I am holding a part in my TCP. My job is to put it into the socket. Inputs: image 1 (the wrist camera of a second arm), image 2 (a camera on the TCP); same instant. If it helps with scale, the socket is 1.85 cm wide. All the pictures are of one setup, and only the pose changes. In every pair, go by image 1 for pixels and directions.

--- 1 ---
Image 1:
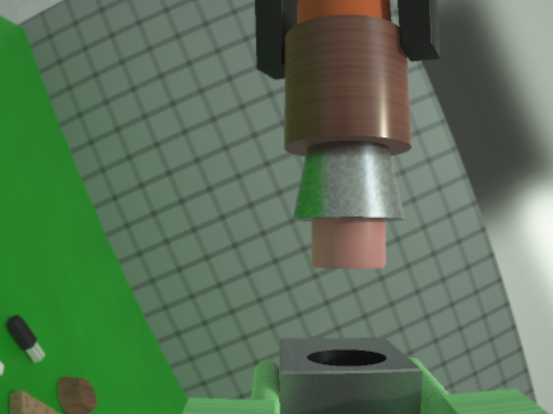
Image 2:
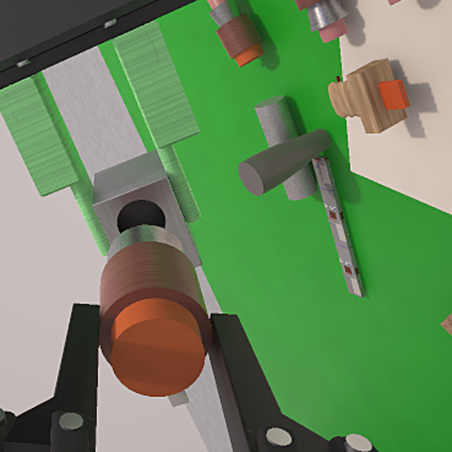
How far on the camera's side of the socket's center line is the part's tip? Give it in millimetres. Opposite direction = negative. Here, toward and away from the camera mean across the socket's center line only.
0.0
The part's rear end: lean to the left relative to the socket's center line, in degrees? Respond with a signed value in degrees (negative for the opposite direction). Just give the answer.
0.0
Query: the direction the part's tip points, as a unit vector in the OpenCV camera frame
[-0.01, 1.00, -0.09]
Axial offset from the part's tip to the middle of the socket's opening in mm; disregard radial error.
21.0 mm

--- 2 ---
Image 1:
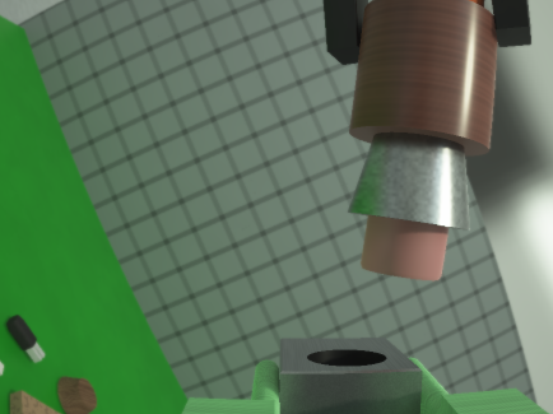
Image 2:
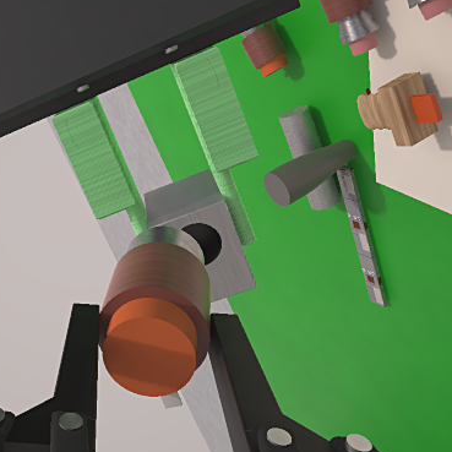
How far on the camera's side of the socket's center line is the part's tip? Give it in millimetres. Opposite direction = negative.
11.3
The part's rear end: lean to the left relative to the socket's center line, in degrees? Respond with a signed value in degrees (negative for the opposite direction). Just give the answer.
-8.7
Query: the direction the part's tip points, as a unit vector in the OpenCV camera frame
[-0.15, 0.99, -0.02]
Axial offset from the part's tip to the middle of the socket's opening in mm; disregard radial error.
20.2 mm

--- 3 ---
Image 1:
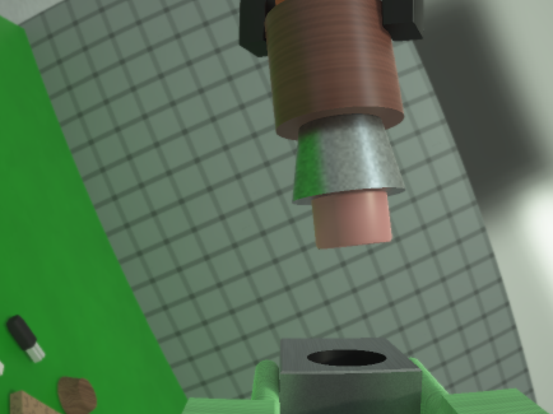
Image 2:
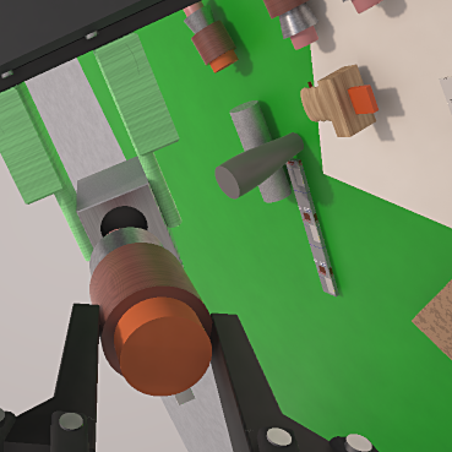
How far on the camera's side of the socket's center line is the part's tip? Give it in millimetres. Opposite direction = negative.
3.6
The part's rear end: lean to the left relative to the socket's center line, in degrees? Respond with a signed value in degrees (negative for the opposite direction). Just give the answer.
6.2
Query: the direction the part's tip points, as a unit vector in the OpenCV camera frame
[0.10, 0.99, -0.12]
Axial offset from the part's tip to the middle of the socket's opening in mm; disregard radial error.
26.0 mm

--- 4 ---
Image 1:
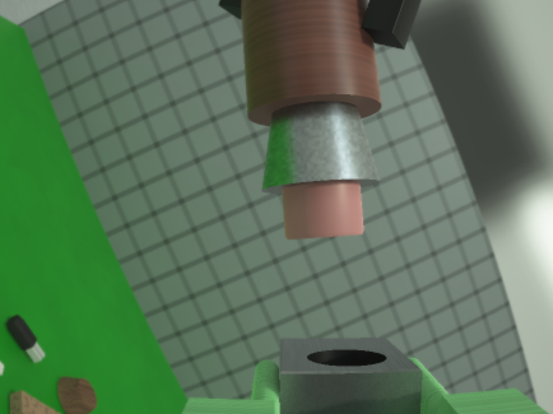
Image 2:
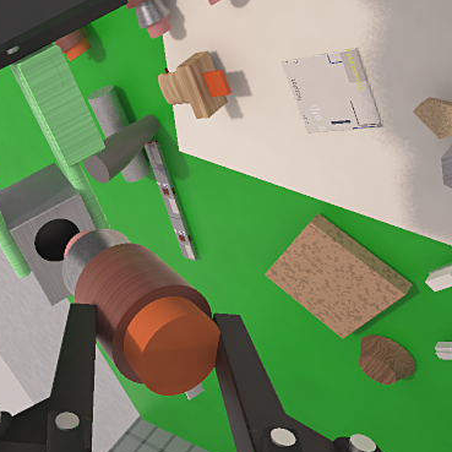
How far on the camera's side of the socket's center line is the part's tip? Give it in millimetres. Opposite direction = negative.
7.4
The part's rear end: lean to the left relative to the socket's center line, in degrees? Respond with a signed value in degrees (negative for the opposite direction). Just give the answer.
4.4
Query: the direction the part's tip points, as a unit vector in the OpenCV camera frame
[0.07, 0.99, -0.08]
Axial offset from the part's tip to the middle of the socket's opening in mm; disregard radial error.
27.8 mm

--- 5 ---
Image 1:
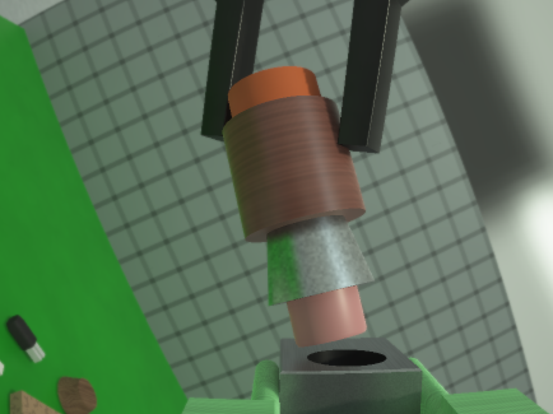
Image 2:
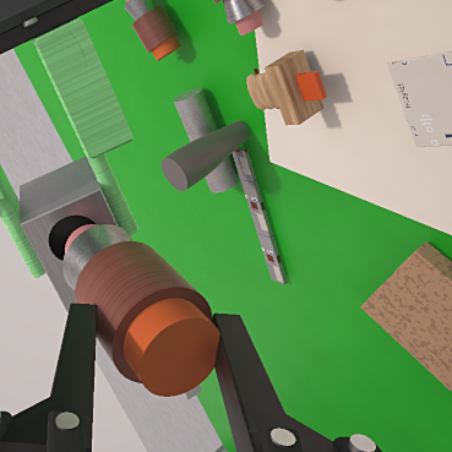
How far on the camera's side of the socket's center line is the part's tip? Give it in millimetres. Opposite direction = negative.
-1.7
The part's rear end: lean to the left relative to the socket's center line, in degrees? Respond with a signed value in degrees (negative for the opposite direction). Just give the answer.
14.0
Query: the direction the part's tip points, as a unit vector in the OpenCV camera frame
[0.22, 0.95, -0.21]
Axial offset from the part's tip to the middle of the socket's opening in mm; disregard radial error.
4.1 mm
